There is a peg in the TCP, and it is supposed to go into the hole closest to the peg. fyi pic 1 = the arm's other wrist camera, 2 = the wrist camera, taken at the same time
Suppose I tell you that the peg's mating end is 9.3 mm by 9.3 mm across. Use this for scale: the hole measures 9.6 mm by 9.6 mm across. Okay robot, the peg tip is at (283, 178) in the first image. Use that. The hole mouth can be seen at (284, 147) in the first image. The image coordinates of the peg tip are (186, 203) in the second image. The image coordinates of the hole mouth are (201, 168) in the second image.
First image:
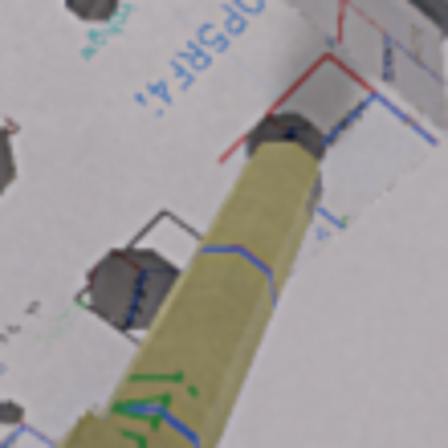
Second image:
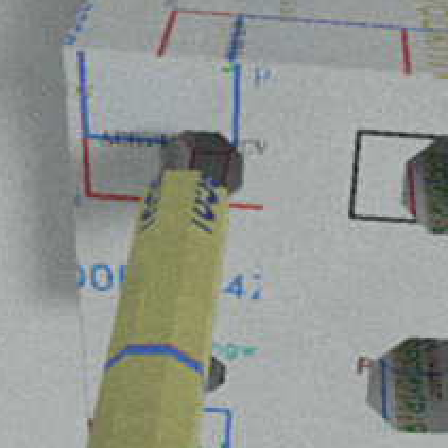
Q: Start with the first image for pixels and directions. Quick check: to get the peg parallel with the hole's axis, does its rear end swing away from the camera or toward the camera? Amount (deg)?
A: Away, 6°
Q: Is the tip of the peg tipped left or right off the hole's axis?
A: Right
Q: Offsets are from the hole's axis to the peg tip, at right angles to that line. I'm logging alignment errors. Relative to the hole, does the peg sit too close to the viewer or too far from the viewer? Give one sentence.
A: It sits too close to the viewer.
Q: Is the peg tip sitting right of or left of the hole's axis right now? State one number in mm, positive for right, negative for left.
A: 0.4
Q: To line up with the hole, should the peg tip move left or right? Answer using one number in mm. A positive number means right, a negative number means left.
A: -0.4
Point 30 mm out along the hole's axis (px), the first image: (263, 296)
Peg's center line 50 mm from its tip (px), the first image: (155, 436)
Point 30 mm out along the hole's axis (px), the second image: (169, 315)
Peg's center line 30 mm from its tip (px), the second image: (150, 410)
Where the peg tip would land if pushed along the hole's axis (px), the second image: (194, 168)
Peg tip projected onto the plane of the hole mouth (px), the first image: (288, 143)
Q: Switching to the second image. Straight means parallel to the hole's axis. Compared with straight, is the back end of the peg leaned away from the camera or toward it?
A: Away from the camera
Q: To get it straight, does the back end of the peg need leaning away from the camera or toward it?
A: Toward the camera
